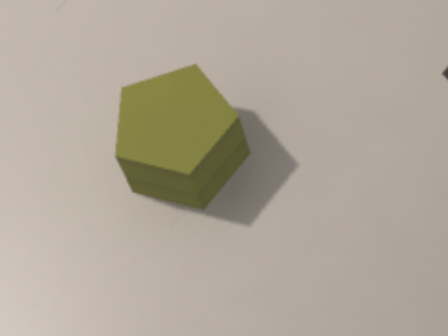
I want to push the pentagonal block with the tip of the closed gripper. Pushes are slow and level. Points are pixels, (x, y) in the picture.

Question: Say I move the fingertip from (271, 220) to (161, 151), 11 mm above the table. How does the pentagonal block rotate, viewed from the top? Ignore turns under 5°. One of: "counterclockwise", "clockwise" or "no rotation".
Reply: clockwise

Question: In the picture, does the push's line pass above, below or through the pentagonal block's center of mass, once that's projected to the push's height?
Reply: Below it

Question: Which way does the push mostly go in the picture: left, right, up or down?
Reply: left
